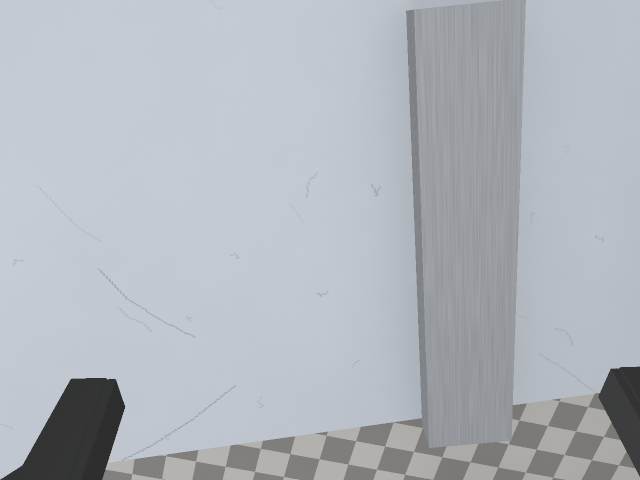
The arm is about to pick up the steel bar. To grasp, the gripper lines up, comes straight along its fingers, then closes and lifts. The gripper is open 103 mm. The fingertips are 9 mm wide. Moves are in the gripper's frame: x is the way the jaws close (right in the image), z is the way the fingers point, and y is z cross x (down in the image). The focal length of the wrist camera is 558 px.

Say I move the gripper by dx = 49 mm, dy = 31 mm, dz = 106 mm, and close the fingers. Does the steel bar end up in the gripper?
Yes.

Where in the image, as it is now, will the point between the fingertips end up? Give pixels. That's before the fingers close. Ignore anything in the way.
(461, 221)

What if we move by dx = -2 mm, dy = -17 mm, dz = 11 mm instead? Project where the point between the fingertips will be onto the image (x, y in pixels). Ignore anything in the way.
(353, 293)

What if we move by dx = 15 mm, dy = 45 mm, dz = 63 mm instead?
(385, 326)

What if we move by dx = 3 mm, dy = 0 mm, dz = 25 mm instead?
(367, 305)
